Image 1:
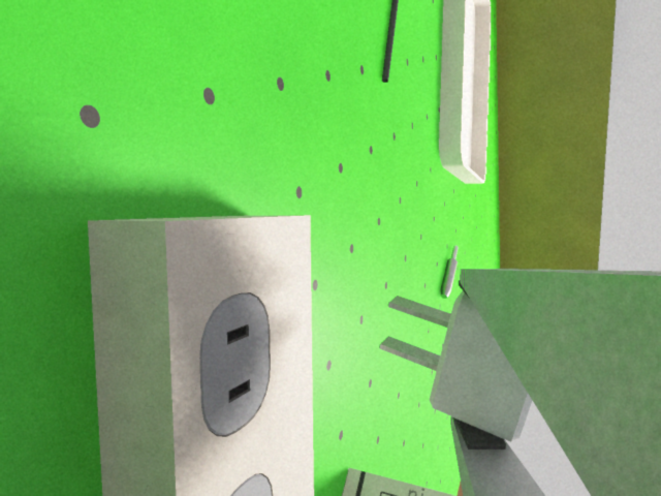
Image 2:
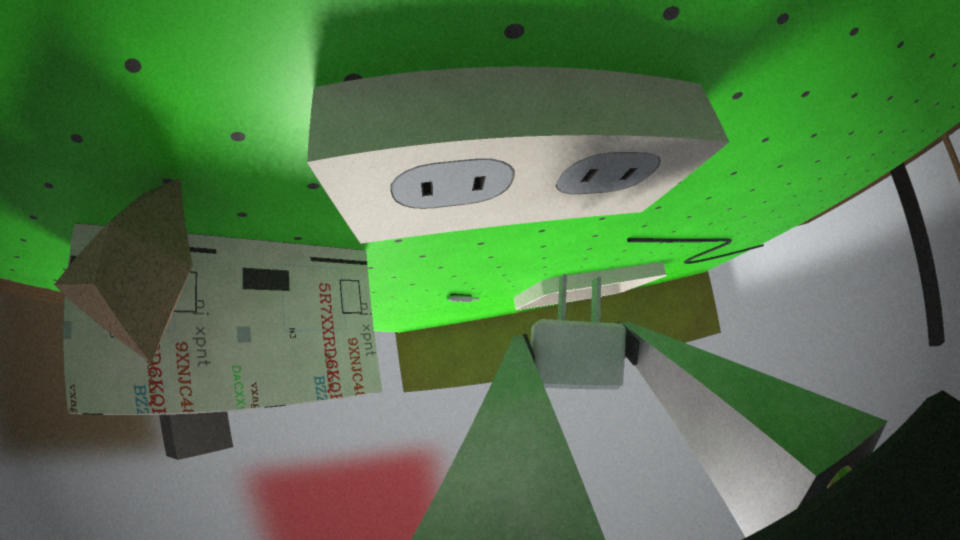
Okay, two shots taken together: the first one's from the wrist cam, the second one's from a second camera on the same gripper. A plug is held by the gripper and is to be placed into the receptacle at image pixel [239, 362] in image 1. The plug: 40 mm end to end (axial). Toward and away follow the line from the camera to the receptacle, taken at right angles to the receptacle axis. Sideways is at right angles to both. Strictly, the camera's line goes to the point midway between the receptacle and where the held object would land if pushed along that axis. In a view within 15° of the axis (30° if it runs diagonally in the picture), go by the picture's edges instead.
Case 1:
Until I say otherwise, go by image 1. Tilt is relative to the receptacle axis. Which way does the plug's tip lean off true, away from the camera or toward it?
Toward
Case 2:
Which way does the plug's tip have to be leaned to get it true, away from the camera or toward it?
Away
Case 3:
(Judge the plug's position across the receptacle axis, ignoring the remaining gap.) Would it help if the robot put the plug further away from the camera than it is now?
No
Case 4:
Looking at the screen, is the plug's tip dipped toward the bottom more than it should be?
No
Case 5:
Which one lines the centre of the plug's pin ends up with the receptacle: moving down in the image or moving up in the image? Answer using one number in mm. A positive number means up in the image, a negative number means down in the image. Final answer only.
-14
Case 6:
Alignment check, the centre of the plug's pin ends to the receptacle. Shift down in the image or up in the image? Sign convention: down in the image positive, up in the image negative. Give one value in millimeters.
14
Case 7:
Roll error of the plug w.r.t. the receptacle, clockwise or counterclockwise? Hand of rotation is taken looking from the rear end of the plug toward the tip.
Counterclockwise
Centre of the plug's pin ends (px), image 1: [387, 321]
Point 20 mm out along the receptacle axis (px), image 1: [320, 376]
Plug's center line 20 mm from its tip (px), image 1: [458, 347]
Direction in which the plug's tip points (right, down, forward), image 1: [-0.87, -0.27, 0.41]
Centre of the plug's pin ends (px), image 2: [579, 276]
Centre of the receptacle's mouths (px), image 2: [609, 174]
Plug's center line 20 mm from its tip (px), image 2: [578, 331]
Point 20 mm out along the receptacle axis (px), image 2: [629, 243]
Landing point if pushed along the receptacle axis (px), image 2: [568, 225]
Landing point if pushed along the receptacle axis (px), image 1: [323, 314]
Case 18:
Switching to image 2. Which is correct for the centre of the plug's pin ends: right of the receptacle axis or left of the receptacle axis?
Left
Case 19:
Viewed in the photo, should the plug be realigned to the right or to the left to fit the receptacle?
Right
